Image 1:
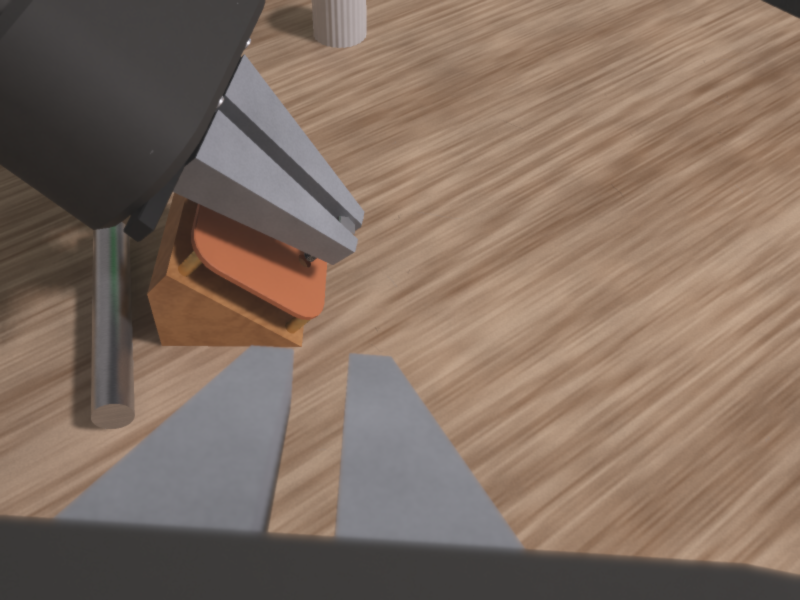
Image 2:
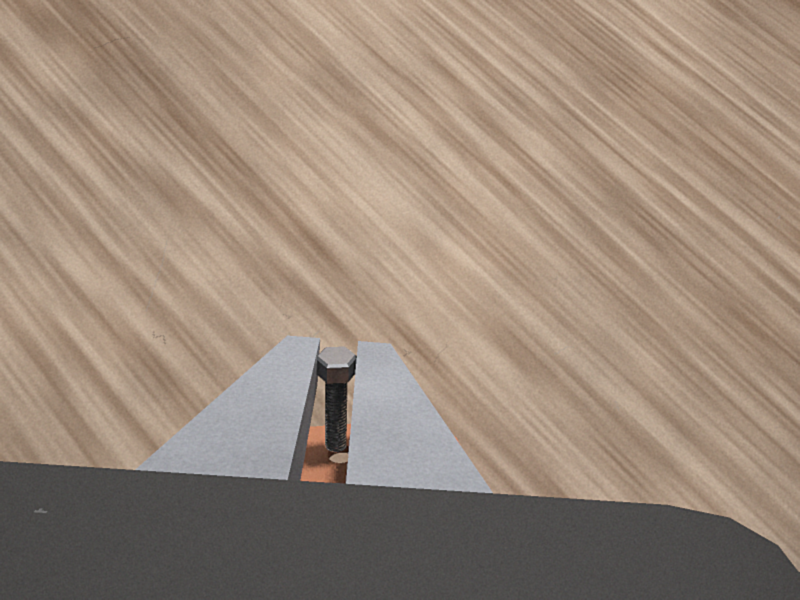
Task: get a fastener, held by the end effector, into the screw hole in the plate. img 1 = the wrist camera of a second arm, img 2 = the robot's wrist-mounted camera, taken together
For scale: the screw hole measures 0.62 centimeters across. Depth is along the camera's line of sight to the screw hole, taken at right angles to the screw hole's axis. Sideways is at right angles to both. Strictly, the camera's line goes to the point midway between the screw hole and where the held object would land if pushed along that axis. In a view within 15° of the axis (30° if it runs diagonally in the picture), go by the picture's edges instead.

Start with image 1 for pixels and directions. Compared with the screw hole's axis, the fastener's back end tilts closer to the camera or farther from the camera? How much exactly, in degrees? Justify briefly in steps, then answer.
If it were straight, the fastener would be seen about 54° from end-on
It's seen about 51° from end-on
Its back end leans 54 - 51 = 3° closer to the camera, so its tip points farther from the camera
=> closer, 3 deg

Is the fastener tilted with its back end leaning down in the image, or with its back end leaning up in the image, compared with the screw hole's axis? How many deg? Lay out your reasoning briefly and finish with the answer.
Tip at (308, 256)
20 mm back along its center line: (340, 230)
If it were straight, that would be at (341, 228)
The difference has a component of 1.1 px down in the image
At about 2.66 px/mm, that's 1.1 / 2.66 = 0.4 mm
Its back end leans asin(0.4 / 20) = 1° that way, so its tip points up in the image
=> down, 1 deg

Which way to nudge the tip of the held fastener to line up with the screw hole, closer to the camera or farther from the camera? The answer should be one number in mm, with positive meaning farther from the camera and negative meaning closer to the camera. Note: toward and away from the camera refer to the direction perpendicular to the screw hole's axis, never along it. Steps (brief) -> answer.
Image 1: tip at (308, 256), screw hole at (304, 261)
Image 2: tip at (335, 445), screw hole at (341, 453)
Let g be the gap along the axis, d the offset away from image 1's camera, and s the offset downward in image 1
s ≈ -0.1 mm
In image 1 it looks 2.3 mm out along the axis: 0.81 g + 0.59 d = 2.3
In image 2 it looks -1.1 mm across the axis (right is positive): -0.87 d + 0.49 s = -1.1
Solving: g = 2.0 mm, d = 1.2 mm
=> -1.2
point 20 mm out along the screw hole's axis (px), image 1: (336, 232)
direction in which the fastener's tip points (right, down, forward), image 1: [-0.66, 0.47, 0.58]
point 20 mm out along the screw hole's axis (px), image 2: (336, 380)
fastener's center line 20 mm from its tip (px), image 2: (336, 372)
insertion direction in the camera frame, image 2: [0.01, 0.89, 0.46]
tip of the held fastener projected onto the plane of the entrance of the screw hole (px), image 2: (336, 452)
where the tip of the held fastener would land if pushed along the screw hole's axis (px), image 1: (305, 259)
